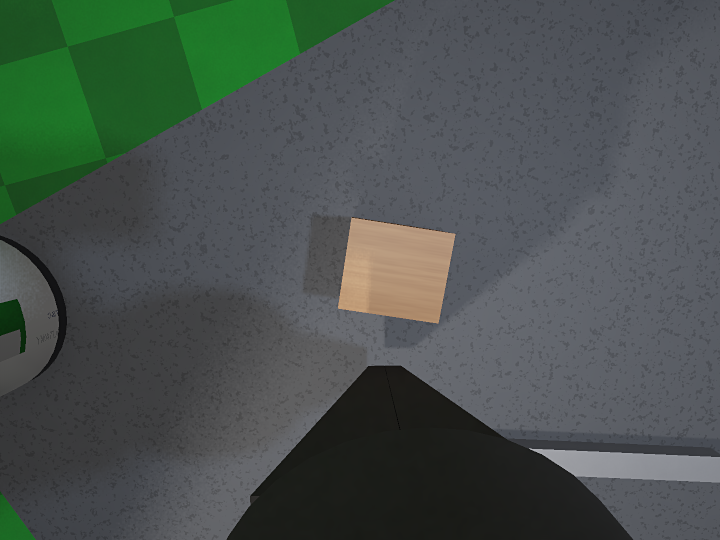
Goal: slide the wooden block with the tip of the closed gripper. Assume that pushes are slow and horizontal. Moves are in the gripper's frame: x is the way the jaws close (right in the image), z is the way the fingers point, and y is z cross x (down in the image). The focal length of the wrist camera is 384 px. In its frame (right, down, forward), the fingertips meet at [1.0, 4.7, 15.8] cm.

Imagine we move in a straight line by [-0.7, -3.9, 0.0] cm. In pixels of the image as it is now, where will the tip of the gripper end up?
[366, 289]

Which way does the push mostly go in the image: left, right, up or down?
up

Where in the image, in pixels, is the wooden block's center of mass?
[392, 266]

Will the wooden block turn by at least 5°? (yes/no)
yes

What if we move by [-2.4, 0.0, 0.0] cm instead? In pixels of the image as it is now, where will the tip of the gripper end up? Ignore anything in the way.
[325, 383]

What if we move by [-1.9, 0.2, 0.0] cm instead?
[337, 387]
